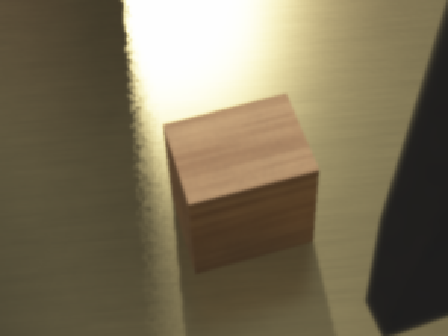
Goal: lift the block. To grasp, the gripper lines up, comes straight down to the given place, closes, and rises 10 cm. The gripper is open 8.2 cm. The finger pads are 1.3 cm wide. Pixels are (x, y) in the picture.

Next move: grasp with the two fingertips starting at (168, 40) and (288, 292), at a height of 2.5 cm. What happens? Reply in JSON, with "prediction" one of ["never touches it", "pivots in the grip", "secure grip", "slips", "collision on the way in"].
{"prediction": "secure grip"}
